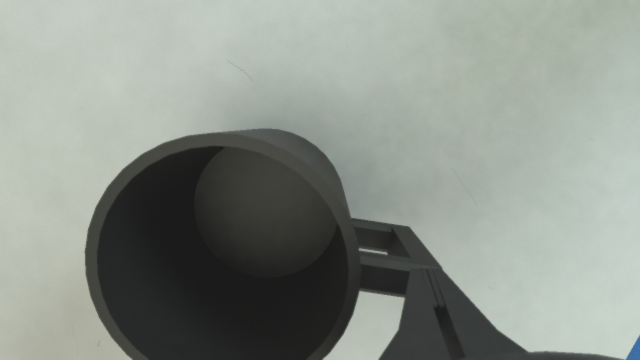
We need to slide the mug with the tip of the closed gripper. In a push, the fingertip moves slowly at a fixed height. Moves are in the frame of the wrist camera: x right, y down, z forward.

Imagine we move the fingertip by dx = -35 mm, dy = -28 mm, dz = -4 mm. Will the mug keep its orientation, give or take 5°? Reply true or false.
false

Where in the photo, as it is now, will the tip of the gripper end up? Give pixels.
(307, 191)

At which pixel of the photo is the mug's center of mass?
(268, 228)
